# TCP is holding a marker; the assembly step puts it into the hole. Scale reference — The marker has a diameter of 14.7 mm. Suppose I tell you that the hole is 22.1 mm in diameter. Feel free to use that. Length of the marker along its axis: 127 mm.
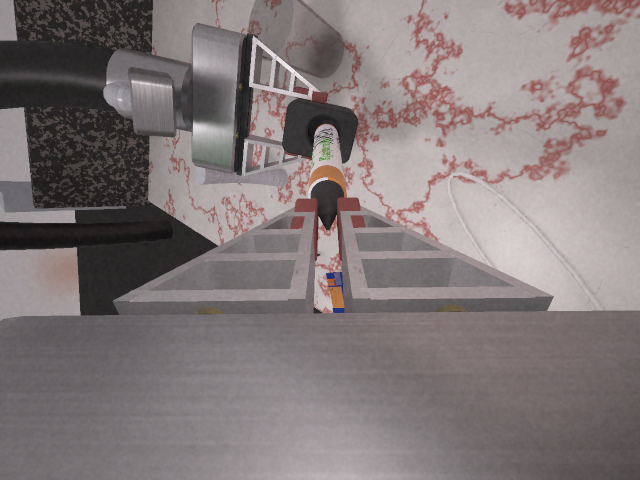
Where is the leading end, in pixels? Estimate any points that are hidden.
(326, 131)
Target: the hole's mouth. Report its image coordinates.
(323, 133)
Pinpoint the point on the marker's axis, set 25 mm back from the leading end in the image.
(326, 141)
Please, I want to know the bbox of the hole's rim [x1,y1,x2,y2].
[307, 116, 338, 149]
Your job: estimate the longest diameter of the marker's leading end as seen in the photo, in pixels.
20
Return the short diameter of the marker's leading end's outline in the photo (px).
19
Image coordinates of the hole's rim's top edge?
(323, 116)
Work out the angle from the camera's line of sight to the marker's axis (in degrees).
13
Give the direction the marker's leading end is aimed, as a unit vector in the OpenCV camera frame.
[0.01, -0.54, 0.84]
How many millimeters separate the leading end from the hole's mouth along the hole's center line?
Hard to tell from nearly end-on: about 5 to 29 mm. A look from the side would settle it.
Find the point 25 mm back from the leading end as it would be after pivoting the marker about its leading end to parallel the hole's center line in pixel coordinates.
(325, 137)
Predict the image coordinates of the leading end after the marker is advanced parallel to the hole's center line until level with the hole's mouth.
(326, 128)
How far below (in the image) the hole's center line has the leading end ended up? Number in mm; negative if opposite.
-2.9
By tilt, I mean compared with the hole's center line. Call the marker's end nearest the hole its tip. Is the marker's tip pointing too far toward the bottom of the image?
No
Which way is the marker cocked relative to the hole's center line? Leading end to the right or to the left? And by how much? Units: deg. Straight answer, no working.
1° left
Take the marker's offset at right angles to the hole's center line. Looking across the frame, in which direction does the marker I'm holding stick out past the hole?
To the right.
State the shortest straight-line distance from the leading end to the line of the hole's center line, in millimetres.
3.6
